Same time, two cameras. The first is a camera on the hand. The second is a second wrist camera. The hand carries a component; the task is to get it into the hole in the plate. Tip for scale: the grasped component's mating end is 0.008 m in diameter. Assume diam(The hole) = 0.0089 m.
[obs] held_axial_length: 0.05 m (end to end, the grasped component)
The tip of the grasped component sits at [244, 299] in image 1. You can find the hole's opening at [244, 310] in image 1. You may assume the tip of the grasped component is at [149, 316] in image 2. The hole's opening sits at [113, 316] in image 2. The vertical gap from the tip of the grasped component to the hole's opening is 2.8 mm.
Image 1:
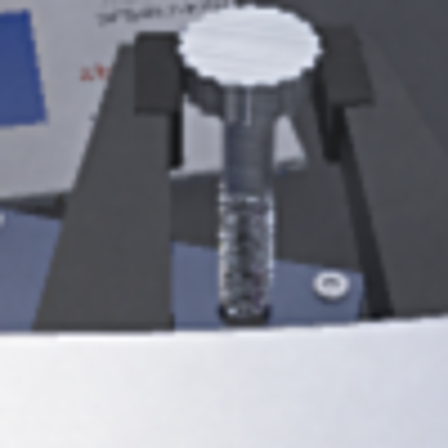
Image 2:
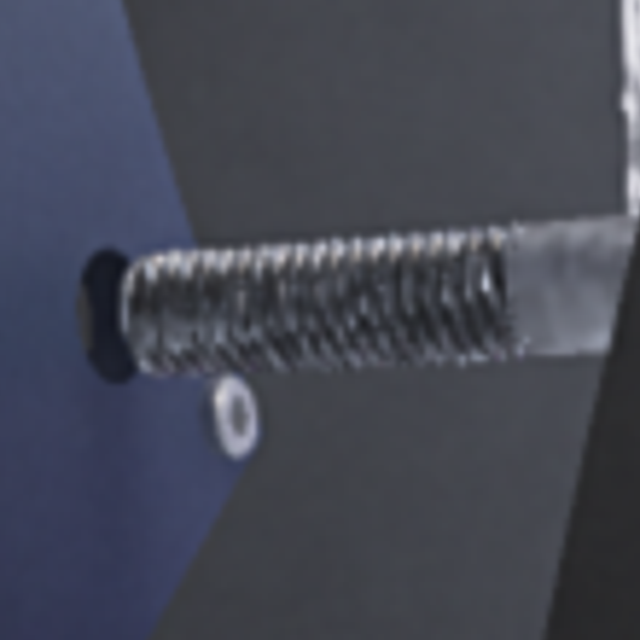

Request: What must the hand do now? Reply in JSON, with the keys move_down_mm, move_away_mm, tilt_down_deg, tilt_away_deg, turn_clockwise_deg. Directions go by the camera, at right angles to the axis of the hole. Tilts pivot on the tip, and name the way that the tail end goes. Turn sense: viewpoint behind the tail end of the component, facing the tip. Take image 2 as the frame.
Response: {"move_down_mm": -0.1, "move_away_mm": 0.1, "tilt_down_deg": 0, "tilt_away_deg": 0, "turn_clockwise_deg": 0}
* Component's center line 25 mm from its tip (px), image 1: [247, 184]
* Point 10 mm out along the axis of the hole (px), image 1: [245, 268]
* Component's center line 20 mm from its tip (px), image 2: [434, 298]
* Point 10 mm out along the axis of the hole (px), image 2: [246, 309]
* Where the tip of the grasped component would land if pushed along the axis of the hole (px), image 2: [113, 317]
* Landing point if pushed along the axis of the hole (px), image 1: [244, 311]
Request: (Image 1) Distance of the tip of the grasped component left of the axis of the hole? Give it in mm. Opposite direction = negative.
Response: 0
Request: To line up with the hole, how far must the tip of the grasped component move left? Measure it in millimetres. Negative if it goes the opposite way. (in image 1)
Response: 0
